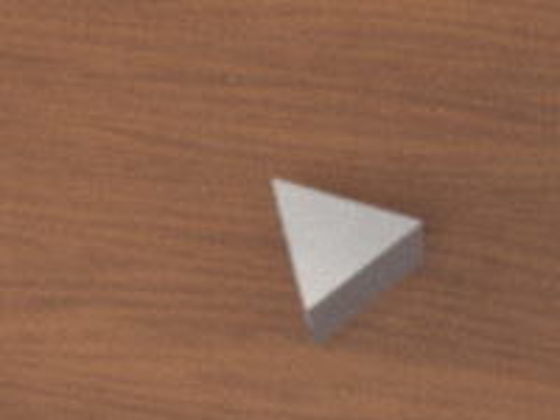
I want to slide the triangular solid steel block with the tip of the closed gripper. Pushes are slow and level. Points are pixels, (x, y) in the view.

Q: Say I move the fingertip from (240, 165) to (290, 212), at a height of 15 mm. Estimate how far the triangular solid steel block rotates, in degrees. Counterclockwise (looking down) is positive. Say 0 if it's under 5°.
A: 0
